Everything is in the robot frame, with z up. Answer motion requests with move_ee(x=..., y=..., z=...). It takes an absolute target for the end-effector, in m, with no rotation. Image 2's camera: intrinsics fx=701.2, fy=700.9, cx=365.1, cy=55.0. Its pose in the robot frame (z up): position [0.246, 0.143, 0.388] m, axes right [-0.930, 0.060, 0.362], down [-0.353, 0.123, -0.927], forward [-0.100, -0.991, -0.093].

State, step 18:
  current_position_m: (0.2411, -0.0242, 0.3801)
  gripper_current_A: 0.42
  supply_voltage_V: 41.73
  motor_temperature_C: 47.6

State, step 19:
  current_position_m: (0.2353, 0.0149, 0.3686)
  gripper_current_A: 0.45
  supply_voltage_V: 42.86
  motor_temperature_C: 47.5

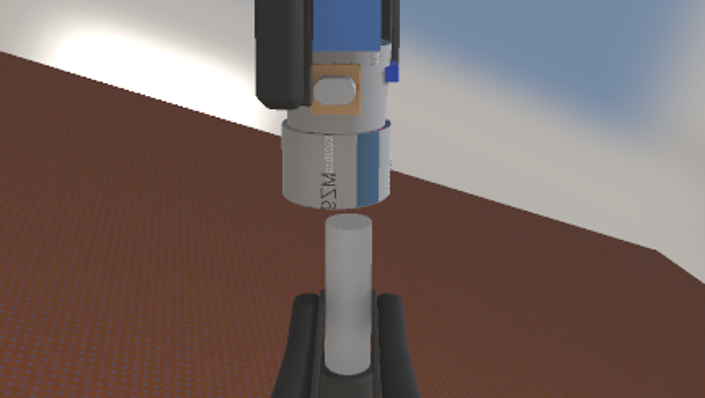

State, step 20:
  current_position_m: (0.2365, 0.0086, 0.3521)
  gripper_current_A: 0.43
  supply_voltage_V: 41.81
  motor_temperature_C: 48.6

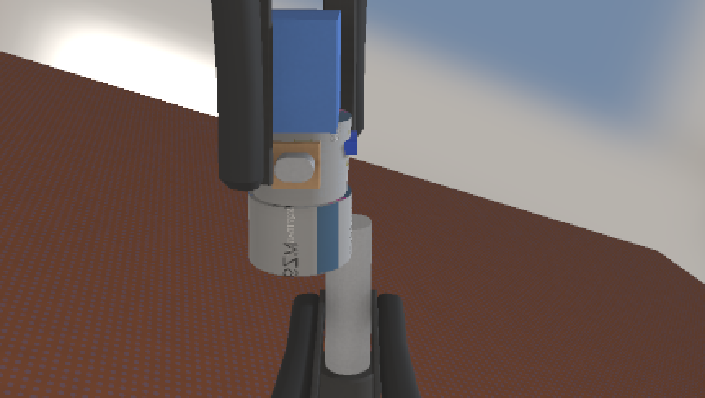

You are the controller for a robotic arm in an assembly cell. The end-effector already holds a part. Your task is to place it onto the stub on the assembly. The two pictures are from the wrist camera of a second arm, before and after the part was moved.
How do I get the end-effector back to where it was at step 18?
move_ee(x=0.2411, y=-0.0242, z=0.3801)
